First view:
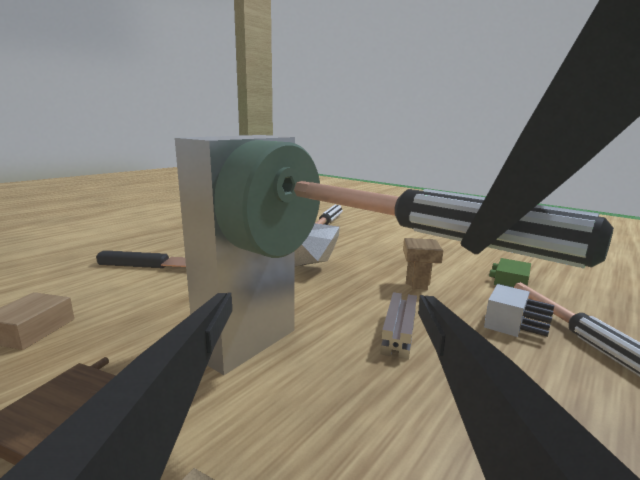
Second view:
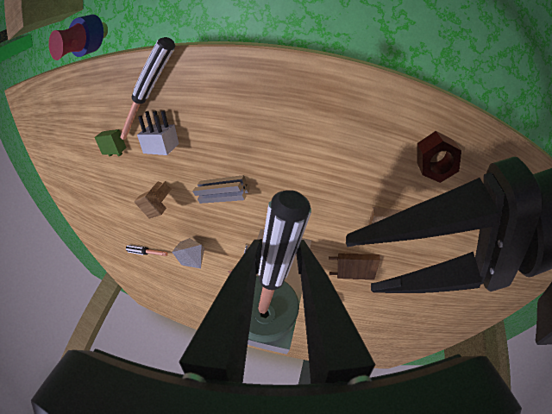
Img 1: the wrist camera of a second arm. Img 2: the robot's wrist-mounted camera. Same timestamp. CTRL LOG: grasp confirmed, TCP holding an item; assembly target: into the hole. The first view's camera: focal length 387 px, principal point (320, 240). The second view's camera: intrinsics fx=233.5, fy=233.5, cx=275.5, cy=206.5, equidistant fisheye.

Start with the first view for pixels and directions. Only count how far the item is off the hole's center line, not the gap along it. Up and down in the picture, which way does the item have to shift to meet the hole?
Up
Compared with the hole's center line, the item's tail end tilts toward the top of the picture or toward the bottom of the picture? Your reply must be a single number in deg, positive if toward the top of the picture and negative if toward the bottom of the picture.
-1
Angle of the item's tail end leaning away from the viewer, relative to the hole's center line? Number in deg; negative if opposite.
-5
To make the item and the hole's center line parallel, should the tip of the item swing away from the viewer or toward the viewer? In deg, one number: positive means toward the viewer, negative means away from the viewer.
5
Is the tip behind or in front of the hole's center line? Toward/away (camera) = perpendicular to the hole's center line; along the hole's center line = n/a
Behind
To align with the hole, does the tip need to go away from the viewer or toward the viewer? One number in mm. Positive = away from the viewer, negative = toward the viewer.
-2.7
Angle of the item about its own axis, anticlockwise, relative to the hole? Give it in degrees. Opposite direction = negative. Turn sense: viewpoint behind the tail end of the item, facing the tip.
3
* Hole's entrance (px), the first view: (288, 185)
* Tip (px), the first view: (298, 188)
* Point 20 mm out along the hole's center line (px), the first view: (316, 189)
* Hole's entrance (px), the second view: (264, 313)
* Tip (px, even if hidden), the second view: (262, 309)
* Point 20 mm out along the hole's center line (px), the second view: (265, 306)
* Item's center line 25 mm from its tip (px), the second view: (265, 300)
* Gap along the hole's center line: 5.5 mm
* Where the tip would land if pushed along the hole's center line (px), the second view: (262, 311)
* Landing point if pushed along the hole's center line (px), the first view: (291, 187)
